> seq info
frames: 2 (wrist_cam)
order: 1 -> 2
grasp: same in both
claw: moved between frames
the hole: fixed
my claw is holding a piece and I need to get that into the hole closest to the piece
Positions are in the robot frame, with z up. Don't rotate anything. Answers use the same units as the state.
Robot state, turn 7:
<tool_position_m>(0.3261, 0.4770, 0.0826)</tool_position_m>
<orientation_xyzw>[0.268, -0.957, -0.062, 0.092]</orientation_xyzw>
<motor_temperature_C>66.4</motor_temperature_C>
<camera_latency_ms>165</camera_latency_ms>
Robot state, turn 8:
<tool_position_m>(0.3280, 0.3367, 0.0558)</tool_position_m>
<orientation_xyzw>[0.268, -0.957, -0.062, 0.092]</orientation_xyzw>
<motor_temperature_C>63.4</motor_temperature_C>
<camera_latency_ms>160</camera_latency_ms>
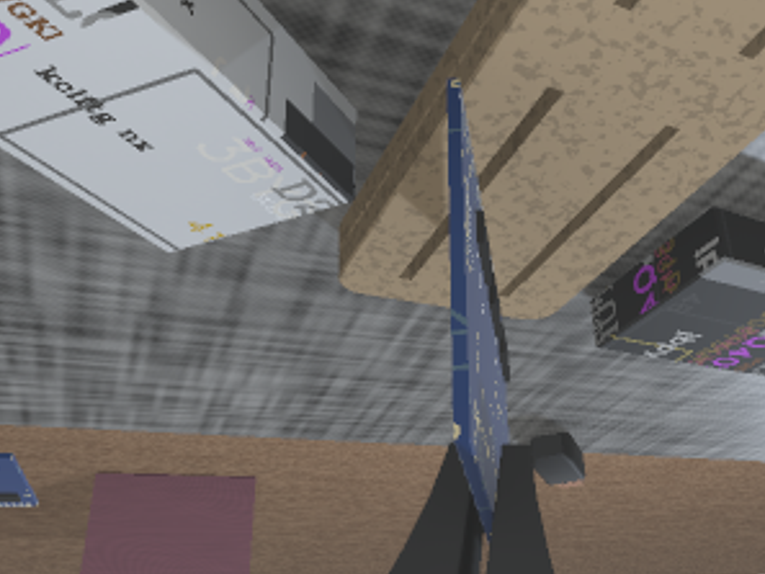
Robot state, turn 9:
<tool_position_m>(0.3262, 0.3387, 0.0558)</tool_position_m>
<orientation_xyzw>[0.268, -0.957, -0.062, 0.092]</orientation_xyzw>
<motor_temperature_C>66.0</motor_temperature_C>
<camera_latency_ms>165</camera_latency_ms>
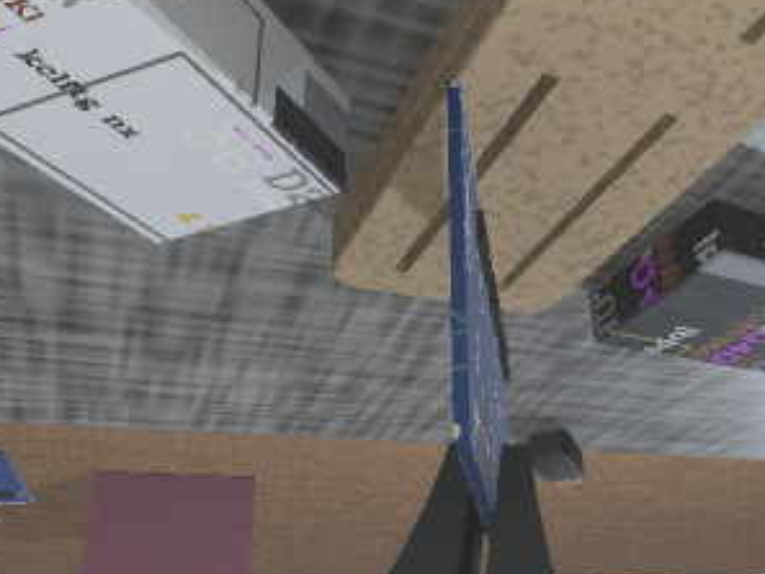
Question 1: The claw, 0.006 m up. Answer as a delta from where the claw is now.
(0.0000, 0.0000, 0.0060)
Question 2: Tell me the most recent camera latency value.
165 ms
